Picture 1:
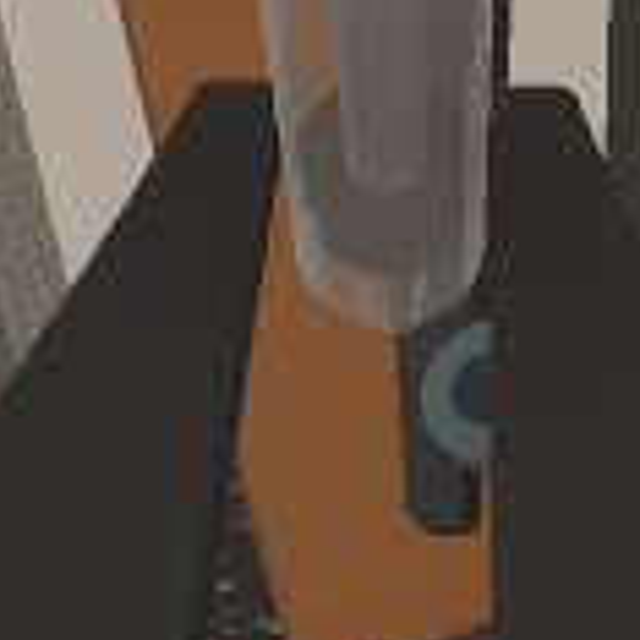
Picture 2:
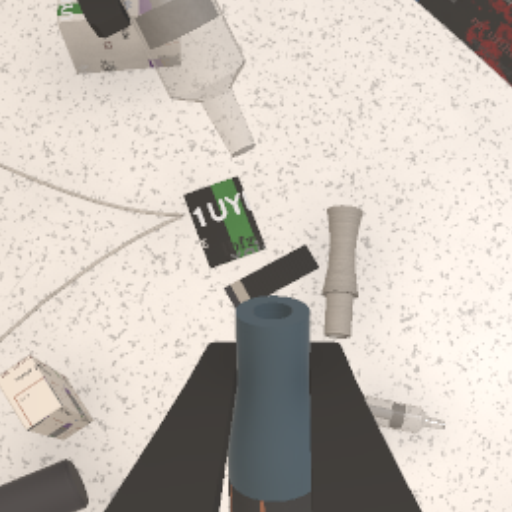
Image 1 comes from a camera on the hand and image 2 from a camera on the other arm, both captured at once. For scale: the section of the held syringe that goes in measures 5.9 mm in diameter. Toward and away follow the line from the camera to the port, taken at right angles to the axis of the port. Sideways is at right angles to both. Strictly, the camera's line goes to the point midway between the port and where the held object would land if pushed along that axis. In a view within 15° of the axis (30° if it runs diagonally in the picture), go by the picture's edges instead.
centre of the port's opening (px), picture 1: (487, 388)
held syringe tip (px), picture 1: (393, 307)
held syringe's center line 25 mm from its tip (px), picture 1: (386, 182)
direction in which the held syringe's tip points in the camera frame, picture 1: [-0.03, 0.56, 0.83]
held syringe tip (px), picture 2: (243, 150)
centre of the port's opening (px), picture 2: (272, 310)
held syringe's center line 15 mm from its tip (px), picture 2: (205, 74)
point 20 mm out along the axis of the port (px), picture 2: (271, 207)
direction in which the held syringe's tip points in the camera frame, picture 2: [0.42, 0.84, 0.34]
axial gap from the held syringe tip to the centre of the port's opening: 29.4 mm
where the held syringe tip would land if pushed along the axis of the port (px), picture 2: (246, 303)
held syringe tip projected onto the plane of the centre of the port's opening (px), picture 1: (533, 417)
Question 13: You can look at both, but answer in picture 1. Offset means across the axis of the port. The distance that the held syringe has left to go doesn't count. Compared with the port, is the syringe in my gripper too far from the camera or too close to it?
It's too close to the camera.
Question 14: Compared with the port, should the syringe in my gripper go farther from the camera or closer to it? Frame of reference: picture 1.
It should go farther from the camera.
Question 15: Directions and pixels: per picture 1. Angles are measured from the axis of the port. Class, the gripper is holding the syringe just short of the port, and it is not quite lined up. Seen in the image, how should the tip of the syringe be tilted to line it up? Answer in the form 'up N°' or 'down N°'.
up 16.0°
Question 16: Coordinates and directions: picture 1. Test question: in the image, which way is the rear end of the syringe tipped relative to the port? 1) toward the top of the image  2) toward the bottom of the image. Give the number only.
1
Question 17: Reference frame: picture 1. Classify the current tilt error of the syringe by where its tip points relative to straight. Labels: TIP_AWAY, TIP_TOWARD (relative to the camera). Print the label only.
TIP_AWAY
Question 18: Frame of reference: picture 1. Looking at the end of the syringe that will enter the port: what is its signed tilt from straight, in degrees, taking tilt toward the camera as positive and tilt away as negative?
-19.5°
